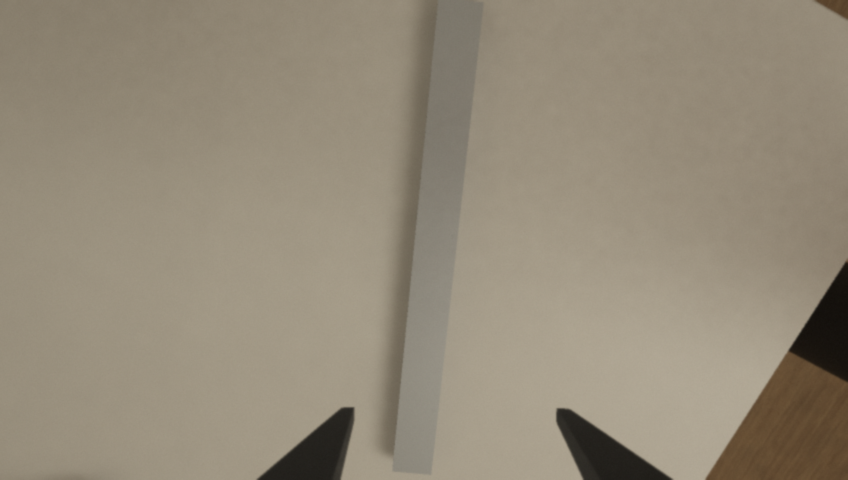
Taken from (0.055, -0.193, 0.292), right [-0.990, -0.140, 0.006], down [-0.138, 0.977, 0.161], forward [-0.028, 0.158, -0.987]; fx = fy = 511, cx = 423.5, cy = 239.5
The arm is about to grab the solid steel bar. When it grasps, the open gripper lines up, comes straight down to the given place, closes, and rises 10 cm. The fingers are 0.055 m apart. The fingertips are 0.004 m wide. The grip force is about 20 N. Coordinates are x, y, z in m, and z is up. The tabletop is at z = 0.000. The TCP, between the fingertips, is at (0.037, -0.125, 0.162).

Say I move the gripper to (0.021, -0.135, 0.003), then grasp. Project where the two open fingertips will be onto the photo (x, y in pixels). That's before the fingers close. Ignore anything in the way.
(418, 265) and (513, 265)

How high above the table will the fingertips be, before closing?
0.003 m

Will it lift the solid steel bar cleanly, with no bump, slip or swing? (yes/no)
no

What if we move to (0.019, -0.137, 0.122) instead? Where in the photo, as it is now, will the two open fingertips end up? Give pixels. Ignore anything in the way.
(422, 333) and (580, 334)

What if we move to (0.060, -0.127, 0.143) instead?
(288, 369) and (467, 370)

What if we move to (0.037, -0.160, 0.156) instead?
(372, 283) and (573, 285)

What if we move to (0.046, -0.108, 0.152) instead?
(319, 447) and (505, 448)
